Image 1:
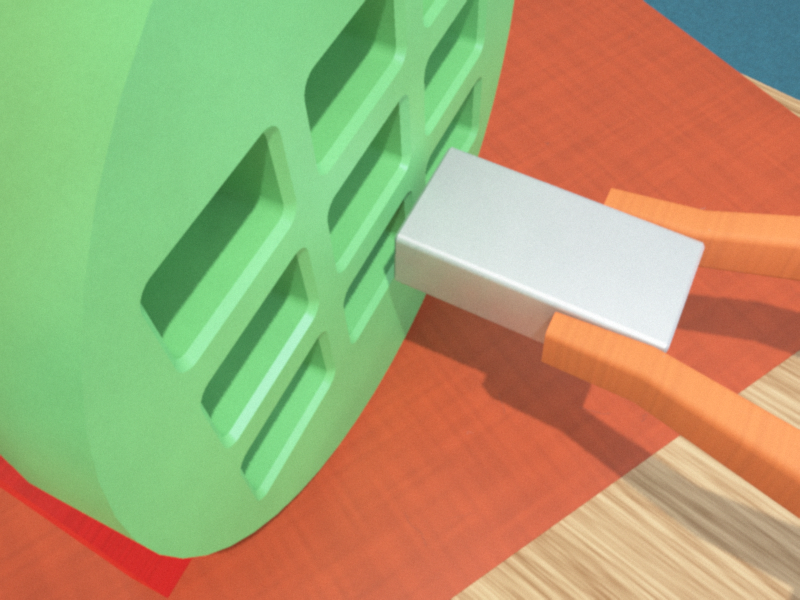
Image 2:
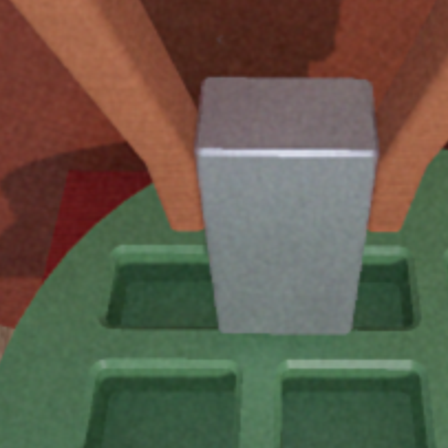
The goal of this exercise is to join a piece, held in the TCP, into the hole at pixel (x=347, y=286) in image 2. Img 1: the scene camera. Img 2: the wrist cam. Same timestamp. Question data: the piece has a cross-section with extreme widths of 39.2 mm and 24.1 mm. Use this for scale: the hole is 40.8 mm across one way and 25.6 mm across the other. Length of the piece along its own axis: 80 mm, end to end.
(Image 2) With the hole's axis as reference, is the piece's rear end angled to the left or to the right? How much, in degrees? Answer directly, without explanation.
Left, 0.3°
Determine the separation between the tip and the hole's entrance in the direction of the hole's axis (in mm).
4.2 mm
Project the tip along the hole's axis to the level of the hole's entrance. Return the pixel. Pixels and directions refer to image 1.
(408, 208)
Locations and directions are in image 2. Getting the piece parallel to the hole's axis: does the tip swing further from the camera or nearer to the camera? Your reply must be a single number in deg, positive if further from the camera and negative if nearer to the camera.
3.5
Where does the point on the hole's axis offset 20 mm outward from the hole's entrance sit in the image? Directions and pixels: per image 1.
(441, 290)
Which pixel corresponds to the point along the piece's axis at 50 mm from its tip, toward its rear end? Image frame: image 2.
(286, 197)
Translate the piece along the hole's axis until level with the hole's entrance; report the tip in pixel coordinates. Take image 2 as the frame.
(285, 305)
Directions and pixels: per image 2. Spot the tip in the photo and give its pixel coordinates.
(285, 299)
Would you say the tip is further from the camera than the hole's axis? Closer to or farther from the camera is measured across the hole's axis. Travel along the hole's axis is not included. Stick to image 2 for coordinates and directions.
No
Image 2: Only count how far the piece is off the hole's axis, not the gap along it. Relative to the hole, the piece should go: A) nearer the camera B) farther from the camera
B
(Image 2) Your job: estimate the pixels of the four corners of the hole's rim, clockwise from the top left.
(282, 250), (407, 251), (415, 324), (282, 323)
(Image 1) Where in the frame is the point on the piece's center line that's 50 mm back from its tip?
(574, 275)
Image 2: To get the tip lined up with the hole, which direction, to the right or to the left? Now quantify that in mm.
Right, 18.7 mm
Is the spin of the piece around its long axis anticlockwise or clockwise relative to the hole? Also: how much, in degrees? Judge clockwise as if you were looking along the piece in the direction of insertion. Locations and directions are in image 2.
0.0°
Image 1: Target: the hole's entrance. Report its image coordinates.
(381, 267)
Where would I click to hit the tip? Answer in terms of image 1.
(421, 212)
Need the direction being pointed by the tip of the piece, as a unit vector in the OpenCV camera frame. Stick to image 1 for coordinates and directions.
[-0.90, -0.39, 0.22]
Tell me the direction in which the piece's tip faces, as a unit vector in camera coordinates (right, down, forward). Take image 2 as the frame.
[-0.02, 0.65, 0.76]
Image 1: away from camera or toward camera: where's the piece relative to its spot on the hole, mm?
away from camera, 4.9 mm
